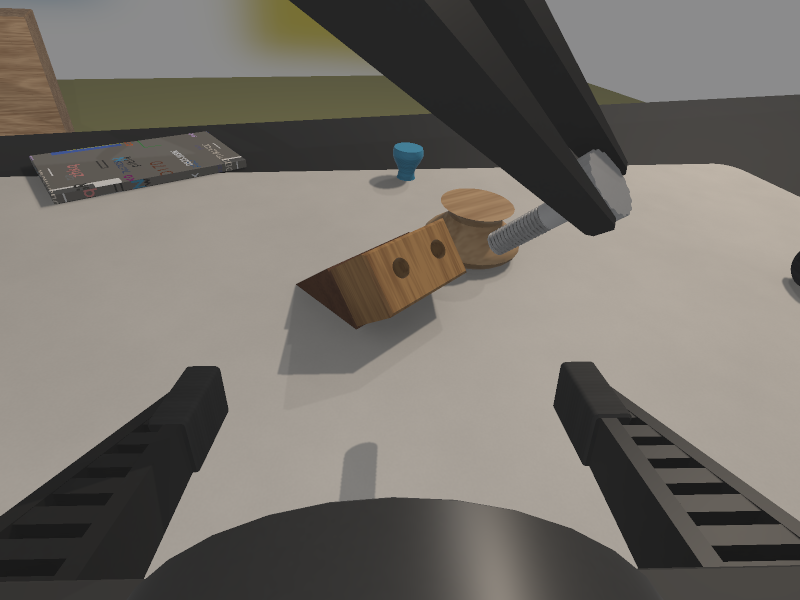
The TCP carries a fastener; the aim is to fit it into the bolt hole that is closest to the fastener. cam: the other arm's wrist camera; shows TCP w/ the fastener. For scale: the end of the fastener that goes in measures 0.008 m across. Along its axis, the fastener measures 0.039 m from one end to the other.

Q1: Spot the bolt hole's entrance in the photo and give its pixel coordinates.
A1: (401, 267)
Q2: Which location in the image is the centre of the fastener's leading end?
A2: (495, 244)
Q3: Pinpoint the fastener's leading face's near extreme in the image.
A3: (488, 246)
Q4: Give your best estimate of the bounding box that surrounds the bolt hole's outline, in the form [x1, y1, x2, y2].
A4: [392, 257, 409, 278]
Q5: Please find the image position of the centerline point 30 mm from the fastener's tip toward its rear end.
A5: (578, 199)
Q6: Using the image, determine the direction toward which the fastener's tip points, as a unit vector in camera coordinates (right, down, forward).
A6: [-0.60, 0.31, 0.74]
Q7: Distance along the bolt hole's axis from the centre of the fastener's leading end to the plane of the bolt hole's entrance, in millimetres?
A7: 42 mm
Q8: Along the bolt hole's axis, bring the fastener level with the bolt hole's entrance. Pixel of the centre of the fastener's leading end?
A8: (415, 273)
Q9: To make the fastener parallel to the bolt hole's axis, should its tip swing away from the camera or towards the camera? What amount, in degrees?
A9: away, 4°
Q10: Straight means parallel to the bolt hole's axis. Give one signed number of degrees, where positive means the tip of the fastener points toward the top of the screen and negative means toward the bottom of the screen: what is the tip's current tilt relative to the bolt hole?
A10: -7
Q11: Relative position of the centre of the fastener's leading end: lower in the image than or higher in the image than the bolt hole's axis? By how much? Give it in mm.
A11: lower, 4 mm
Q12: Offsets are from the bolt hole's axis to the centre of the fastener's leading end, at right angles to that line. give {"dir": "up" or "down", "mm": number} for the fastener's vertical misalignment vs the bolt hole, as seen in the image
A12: {"dir": "down", "mm": 4}
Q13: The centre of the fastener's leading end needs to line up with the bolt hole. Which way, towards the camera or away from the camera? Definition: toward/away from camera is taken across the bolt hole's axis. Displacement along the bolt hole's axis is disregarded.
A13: towards
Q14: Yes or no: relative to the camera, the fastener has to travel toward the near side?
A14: Yes
